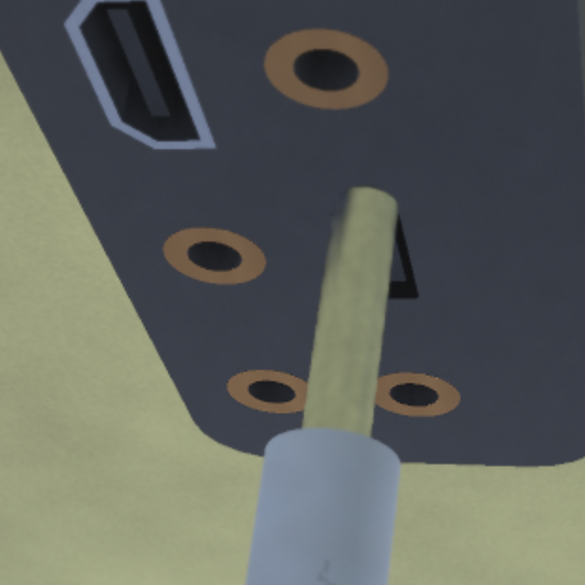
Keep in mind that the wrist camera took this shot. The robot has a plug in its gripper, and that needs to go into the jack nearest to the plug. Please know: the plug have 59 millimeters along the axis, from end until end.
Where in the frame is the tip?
(366, 198)
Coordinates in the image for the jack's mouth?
(326, 69)
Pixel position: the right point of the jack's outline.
(359, 74)
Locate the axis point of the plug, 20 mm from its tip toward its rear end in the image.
(328, 490)
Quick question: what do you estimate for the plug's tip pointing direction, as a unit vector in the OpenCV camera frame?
[0.13, -0.90, 0.42]
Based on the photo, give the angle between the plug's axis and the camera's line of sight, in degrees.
56°
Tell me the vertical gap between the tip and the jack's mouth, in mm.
10.6 mm
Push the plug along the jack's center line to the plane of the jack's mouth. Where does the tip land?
(384, 60)
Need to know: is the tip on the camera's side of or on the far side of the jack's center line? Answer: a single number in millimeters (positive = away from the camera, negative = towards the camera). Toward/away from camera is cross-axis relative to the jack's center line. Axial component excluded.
-1.7
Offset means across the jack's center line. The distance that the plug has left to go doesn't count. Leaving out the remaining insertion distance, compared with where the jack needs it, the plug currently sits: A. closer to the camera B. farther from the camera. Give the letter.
A
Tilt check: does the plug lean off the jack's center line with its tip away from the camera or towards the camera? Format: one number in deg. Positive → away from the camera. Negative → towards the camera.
0
